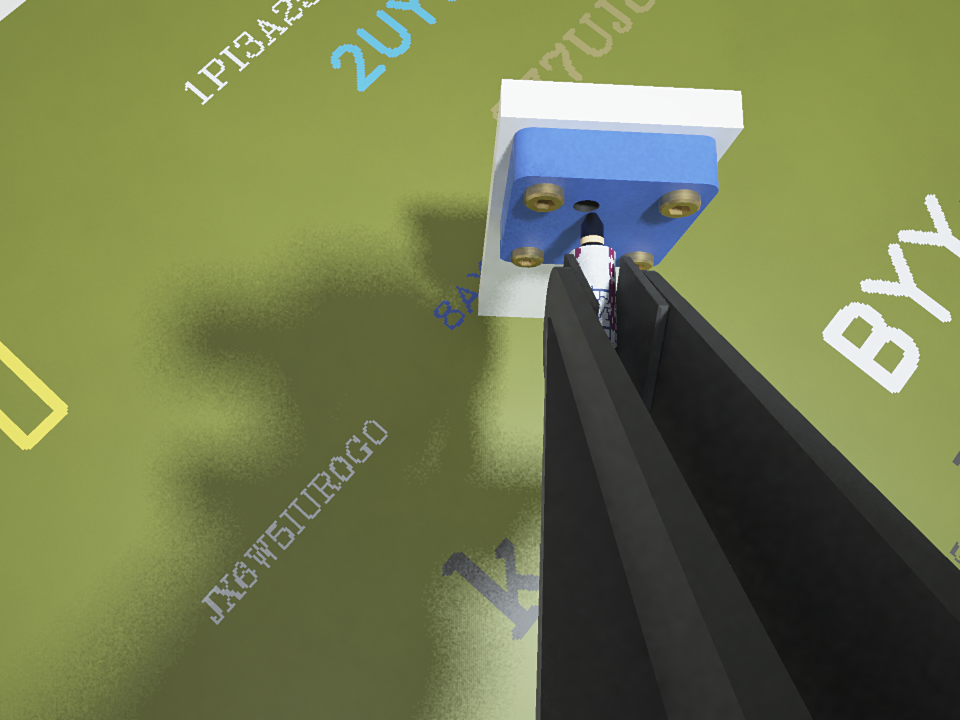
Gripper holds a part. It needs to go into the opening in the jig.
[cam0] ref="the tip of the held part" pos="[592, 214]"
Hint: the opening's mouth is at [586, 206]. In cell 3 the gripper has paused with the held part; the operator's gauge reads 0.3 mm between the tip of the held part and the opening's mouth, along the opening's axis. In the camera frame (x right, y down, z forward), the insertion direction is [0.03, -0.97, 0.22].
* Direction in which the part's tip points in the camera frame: [0.03, -0.97, 0.22]
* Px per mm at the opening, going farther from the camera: 2.6
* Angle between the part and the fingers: 53°
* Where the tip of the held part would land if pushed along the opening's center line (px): [591, 213]
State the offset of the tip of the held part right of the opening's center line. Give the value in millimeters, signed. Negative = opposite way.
1.0
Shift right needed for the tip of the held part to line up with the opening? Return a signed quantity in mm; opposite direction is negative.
-1.0
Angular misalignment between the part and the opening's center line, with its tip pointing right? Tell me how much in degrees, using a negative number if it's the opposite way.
0
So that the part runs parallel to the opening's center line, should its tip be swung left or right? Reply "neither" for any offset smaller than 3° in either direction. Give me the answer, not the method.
neither
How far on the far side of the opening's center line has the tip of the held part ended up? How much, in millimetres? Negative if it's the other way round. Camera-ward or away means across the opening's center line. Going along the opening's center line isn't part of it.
2.8
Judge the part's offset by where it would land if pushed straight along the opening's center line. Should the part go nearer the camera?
Yes
